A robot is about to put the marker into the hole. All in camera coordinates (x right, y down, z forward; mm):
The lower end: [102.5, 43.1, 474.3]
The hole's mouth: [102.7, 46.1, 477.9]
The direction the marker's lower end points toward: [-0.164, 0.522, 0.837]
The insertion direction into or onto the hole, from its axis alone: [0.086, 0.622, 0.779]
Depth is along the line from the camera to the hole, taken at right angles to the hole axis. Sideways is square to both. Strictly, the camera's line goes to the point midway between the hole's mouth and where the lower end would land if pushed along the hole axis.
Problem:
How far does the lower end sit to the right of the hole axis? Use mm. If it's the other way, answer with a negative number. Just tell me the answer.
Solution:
0.2
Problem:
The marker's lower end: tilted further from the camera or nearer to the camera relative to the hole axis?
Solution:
Further
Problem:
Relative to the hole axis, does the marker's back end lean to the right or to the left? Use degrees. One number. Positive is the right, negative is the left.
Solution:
16
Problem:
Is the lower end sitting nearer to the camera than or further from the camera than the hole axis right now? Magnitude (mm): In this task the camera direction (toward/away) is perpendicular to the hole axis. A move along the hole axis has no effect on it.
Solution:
Further, 0.1 mm
